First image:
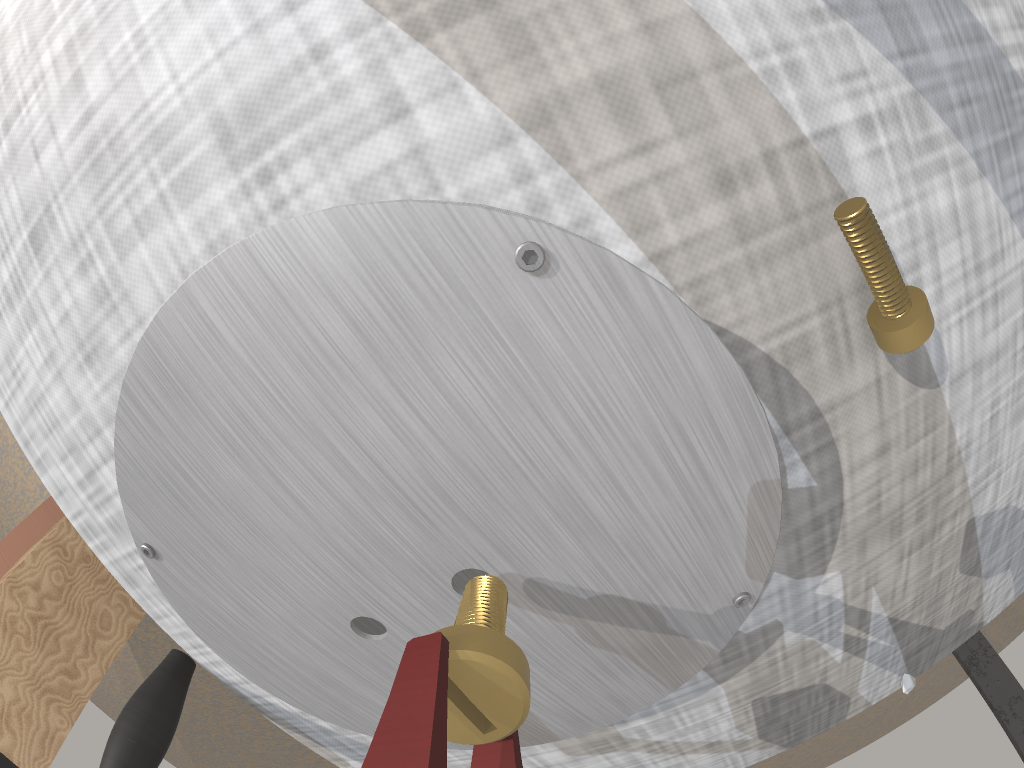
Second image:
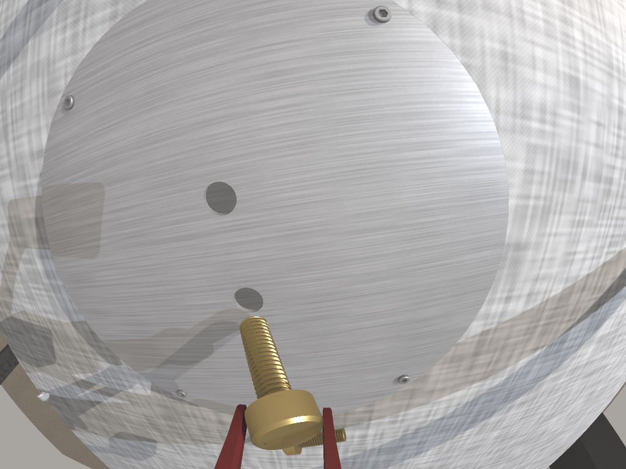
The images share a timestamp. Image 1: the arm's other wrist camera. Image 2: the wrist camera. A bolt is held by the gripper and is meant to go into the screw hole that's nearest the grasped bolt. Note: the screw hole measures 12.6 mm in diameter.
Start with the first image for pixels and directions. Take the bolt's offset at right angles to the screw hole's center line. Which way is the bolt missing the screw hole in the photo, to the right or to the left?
It's missing it to the right.
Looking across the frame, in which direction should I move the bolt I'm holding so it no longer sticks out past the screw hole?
To the left.
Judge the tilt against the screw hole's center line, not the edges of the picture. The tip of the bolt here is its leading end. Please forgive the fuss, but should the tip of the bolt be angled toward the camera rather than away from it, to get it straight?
Yes
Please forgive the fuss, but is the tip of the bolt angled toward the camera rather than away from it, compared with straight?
No
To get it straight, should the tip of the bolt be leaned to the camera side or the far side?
Lean it 22° to the camera side.
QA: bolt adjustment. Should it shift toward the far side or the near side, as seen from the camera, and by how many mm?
Far side, 5.9 mm
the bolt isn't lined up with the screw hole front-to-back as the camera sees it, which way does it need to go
back, away from the camera
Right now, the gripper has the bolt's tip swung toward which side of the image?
Right
